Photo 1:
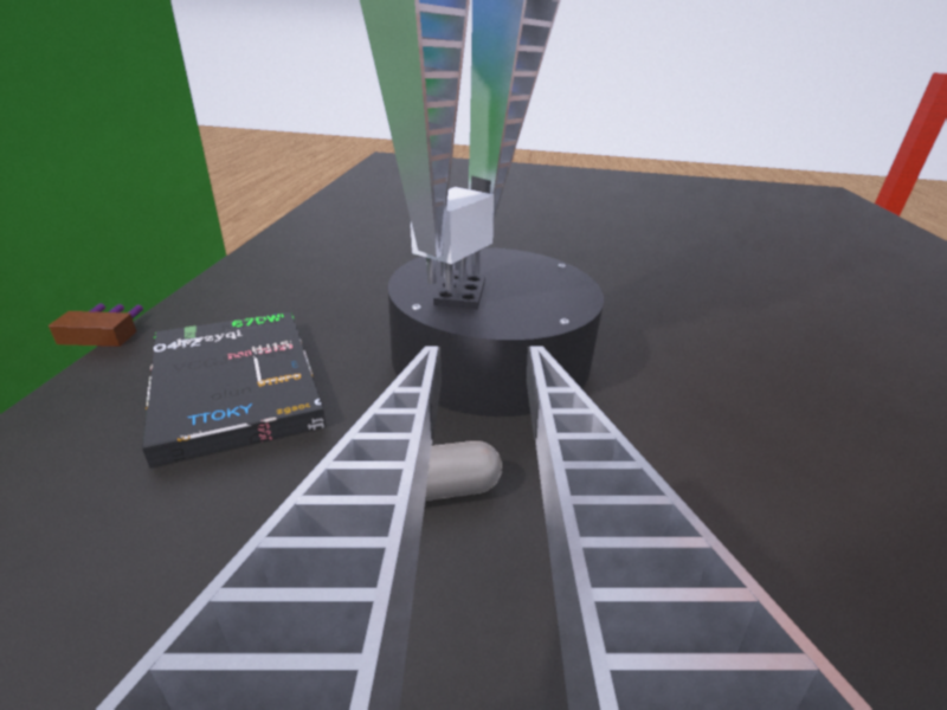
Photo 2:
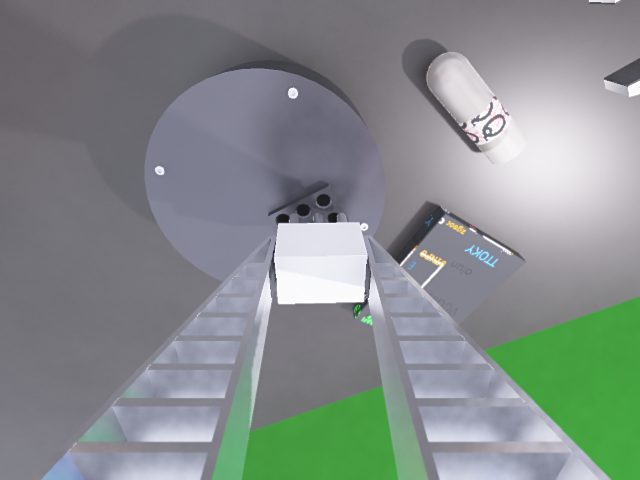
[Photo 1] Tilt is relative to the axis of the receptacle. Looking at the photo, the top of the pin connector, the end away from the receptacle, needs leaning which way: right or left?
right
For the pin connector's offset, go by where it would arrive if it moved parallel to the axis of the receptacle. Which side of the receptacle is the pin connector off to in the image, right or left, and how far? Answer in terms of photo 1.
Left, 3.6 mm
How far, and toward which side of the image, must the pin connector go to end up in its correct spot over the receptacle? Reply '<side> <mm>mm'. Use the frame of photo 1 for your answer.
right 3.6mm
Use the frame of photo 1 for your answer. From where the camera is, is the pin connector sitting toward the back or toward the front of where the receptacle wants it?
front
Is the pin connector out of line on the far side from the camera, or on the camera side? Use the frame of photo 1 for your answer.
On the camera side, 3.3 mm.
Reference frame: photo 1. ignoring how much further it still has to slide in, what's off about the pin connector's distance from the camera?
it's too close
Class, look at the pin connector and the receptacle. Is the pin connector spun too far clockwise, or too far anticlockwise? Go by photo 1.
clockwise
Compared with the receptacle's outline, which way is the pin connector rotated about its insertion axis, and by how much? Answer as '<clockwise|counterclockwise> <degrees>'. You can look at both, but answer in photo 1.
clockwise 28
